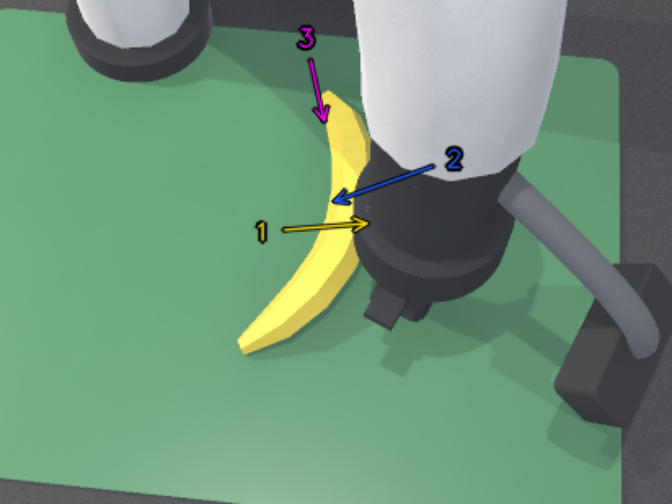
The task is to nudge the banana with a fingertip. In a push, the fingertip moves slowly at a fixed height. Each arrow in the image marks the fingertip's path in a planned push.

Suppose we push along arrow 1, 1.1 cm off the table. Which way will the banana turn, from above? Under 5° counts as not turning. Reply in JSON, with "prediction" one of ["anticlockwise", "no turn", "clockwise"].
{"prediction": "anticlockwise"}
